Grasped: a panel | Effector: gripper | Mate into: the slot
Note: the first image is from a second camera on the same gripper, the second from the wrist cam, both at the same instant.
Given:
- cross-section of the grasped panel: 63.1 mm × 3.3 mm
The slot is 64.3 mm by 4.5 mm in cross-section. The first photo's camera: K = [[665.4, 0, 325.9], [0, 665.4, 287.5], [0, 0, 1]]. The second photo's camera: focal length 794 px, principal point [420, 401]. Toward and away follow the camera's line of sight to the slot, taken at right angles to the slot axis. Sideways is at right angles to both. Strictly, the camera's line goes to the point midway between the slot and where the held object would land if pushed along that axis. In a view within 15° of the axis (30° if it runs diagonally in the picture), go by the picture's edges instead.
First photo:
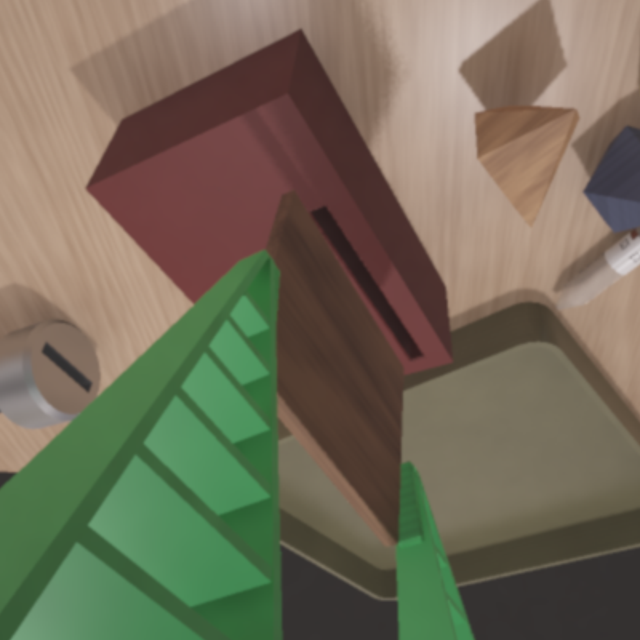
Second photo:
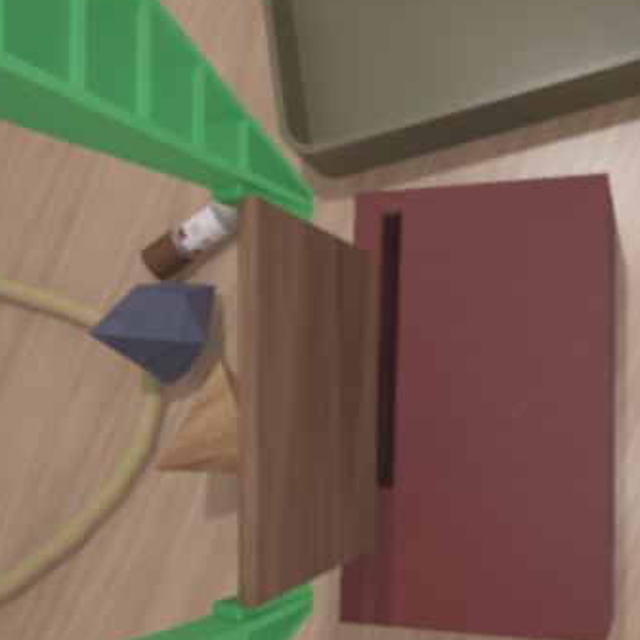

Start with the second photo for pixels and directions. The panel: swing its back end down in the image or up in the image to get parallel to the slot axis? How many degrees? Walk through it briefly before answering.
Leading end at [369, 401]
50 mm back along its center line: [257, 401]
If it were straight, that would be at [257, 370]
The difference has a component of 29.0 px down in the image
At about 6.35 px/mm, that's 29.0 / 6.35 = 4.6 mm
Its back end leans asin(4.6 / 50) = 5° that way, so its leading end points up in the image
Final answer: 5 deg up
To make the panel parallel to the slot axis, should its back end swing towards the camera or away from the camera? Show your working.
If it were straight, the panel would be seen about 21° from end-on
It's seen about 20° from end-on
Its back end leans 21 - 20 = 1° towards the camera, so its leading end points away from the camera
Final answer: away
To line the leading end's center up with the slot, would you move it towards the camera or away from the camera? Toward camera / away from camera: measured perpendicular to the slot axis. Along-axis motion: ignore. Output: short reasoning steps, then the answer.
The second photo: leading end at [369, 401], slot at [386, 348]
The first photo: leading end at [348, 288], slot at [372, 292]
Let g be the gap along the axis, d the offset away from the second photo's camera, and s the offset downward in the second photo
s ≈ 12.6 mm
In the second photo it looks -1.6 mm out along the axis: 0.37 g + 0.93 d - 0.09 s = -1.6
In the first photo it looks -0.7 mm out along the axis: 0.71 g - 0.07 d - 0.7 s = -0.7
Solving: g = 11.0 mm, d = -4.9 mm
Final answer: away
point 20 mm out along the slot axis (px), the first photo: [371, 347]
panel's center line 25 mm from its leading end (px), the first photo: [339, 359]
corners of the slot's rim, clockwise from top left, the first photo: [309, 212], [325, 206], [424, 357], [410, 360]
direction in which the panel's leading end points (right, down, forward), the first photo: [0.11, -0.64, 0.76]
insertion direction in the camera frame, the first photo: [0.06, -0.71, 0.71]
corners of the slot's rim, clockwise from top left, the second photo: [382, 214], [400, 213], [391, 488], [373, 487]
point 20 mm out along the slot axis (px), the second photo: [355, 333]
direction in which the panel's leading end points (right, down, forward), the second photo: [0.29, 0.00, 0.96]
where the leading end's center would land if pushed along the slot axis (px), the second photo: [385, 406]
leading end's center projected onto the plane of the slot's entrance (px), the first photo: [350, 260]
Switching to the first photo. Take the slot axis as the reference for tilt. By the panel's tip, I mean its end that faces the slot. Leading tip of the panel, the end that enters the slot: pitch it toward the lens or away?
Toward the lens
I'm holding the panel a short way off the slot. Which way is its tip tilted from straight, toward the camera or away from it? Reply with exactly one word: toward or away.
away
